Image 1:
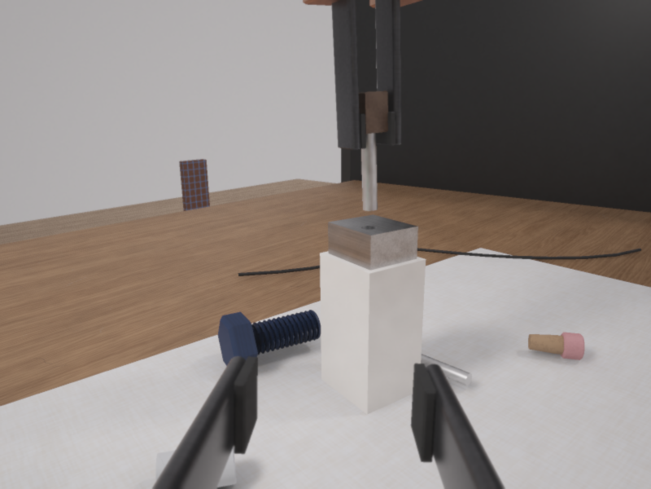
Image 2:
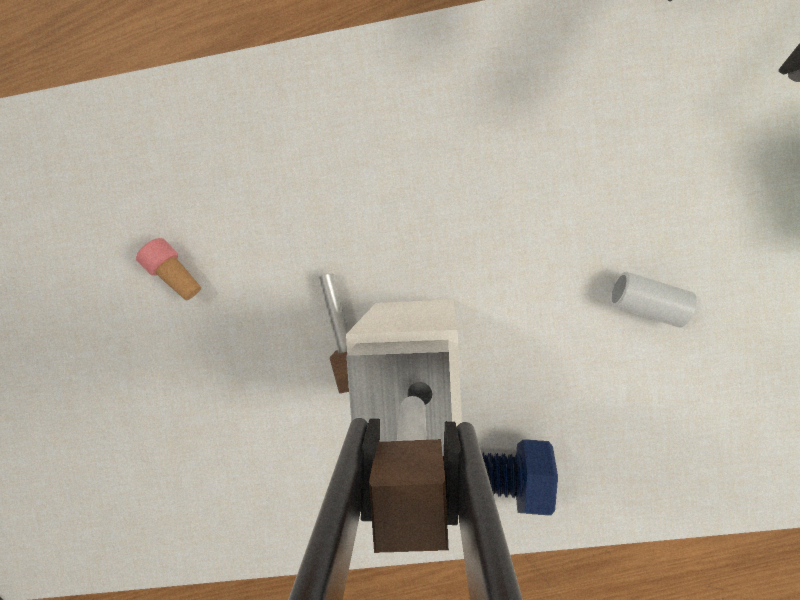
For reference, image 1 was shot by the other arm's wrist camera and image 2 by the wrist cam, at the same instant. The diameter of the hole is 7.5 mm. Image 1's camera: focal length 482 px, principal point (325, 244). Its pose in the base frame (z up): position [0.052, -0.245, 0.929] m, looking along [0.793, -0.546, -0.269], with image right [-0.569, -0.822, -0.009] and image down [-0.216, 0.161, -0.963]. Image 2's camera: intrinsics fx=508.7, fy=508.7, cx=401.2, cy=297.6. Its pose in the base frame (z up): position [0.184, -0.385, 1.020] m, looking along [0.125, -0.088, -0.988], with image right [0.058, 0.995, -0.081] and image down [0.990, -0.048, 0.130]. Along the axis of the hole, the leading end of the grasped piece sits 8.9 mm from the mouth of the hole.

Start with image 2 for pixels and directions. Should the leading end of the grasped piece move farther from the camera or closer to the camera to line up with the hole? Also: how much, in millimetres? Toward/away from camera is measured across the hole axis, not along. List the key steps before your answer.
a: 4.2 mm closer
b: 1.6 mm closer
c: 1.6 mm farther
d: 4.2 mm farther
Image 2: tip at (412, 408), hole at (419, 393)
Image 1: tip at (370, 209), hole at (369, 227)
Let g be the gap along the axis, d the offset away from image 2's camera, and s the offset to the right in image 2
s ≈ -1.4 mm
In image 2 it looks 4.3 mm out along the axis: 0.31 g + 0.95 d + 0.01 s = 4.3
In image 1 it looks 9.1 mm out along the axis: 0.97 g + 0.21 d - 0.11 s = 9.1
Solving: g = 8.9 mm, d = 1.6 mm
Final answer: b

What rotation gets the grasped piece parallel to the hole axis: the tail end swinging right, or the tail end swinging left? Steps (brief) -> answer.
Tip at (412, 408)
50 mm back along its center line: (409, 501)
If it were straight, that would be at (396, 500)
The difference has a component of 13.0 px right
At about 5.37 px/mm, that's 13.0 / 5.37 = 2.4 mm
Its tail end leans asin(2.4 / 50) = 3° that way, so its tip points left
Final answer: left

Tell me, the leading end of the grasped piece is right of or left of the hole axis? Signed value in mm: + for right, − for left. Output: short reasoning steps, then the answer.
Tip at (412, 408), hole at (419, 393)
Gap along the axis ≈ 8.9 mm
Pushed straight in, it lands at (414, 398)
Its miss has a component of 4.6 px left
Scale that way ≈ 3.33 px/mm
Offset = 4.6 / 3.33 = 1.4 mm
Final answer: -1.4

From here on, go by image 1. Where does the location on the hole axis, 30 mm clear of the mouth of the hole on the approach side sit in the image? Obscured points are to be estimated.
(369, 166)

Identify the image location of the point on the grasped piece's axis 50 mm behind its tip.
(367, 104)

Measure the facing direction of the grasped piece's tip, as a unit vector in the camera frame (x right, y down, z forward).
[0.05, 0.96, 0.29]

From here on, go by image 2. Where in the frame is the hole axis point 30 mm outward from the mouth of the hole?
(414, 433)

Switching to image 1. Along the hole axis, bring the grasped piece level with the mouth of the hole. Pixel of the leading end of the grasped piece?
(369, 226)
